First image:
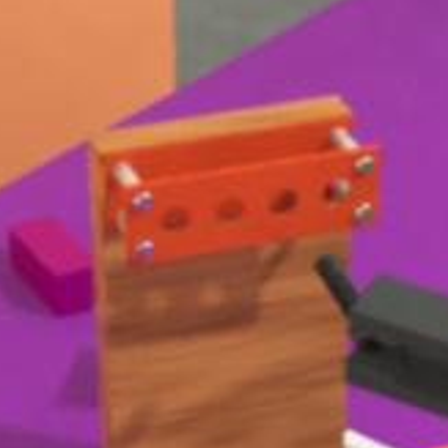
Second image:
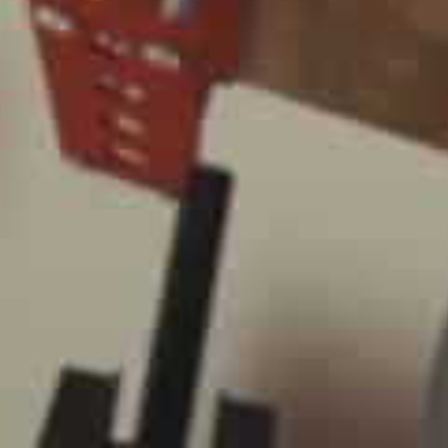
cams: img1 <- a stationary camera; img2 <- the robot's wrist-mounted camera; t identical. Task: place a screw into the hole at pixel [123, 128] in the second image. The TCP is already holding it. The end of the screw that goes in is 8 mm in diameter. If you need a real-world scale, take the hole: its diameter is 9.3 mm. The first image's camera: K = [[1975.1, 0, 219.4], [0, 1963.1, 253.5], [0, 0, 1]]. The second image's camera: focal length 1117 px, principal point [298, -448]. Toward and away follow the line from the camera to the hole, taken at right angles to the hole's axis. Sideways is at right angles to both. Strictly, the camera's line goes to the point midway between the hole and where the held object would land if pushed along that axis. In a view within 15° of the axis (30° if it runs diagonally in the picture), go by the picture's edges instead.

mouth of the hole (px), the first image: [230, 211]
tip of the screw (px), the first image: [325, 262]
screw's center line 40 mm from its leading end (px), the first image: [376, 340]
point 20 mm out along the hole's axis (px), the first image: [252, 241]
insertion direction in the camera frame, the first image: [-0.32, -0.46, 0.83]
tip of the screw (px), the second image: [210, 171]
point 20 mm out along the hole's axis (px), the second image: [75, 257]
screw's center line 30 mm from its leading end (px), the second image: [163, 428]
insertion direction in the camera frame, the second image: [0.28, -0.67, 0.69]
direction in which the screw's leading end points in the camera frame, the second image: [0.14, -0.70, 0.70]
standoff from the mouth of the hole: 9.2 mm
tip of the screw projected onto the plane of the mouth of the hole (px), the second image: [230, 107]
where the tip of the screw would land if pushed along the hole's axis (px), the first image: [314, 249]
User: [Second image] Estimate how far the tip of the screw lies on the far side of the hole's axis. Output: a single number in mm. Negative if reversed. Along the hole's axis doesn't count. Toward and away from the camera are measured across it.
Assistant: -29.5
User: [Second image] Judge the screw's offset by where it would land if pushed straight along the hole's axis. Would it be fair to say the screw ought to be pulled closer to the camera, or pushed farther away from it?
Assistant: pushed
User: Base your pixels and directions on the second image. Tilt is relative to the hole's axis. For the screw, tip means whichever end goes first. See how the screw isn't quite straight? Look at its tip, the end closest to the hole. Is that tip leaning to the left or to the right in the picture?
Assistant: Left
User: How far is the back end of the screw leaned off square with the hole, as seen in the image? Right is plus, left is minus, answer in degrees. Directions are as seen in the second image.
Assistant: 7.8°
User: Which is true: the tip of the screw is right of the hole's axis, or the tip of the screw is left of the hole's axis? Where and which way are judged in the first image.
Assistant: right
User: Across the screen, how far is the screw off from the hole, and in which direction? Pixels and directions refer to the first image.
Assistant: 13.5 mm to the right
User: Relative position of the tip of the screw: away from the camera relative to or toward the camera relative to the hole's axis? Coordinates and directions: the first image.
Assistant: away
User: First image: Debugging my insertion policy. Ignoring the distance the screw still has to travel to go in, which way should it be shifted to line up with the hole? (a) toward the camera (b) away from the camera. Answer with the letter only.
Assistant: a
